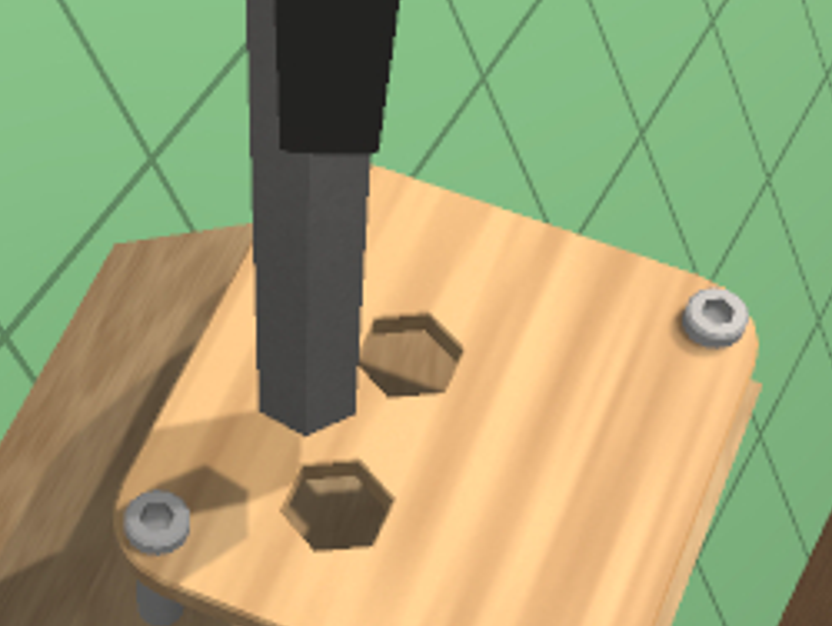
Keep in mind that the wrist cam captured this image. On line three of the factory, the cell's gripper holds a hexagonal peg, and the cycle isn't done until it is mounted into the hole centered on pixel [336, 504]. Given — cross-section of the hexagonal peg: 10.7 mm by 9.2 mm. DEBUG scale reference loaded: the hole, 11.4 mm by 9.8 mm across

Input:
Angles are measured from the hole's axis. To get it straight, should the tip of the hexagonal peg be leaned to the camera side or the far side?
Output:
Lean it 2.1° to the camera side.
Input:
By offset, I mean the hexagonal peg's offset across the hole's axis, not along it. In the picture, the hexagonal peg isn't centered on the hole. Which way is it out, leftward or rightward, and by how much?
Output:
Leftward, 4 mm
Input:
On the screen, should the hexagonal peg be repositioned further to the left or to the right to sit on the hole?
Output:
It should be repositioned further to the right.
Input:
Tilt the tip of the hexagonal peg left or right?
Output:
Left
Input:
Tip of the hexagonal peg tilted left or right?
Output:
Right
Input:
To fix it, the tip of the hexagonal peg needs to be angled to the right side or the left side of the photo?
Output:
It needs to be angled to the left side.
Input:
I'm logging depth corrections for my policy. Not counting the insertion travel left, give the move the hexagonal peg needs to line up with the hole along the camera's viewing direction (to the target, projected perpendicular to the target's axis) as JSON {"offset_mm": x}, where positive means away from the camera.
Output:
{"offset_mm": -6}
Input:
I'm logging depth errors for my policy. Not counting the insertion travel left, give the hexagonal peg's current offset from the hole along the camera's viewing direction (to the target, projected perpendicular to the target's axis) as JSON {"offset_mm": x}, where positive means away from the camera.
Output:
{"offset_mm": 6}
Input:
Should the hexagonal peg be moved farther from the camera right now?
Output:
No
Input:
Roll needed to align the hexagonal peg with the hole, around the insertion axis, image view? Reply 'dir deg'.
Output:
cw 20.0
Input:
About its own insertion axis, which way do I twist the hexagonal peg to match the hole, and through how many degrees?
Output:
Clockwise, through 20.0 degrees.
